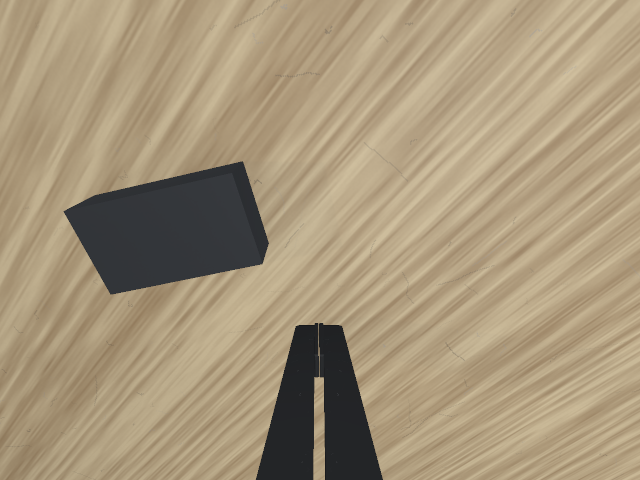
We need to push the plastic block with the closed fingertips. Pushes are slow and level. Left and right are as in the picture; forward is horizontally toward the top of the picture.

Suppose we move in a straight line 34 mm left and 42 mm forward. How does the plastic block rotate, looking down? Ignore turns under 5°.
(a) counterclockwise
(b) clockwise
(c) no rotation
a

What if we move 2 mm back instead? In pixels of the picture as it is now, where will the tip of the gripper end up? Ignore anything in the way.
(318, 338)

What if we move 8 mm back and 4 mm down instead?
(318, 341)

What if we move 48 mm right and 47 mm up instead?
(503, 453)

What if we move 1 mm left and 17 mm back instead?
(316, 367)
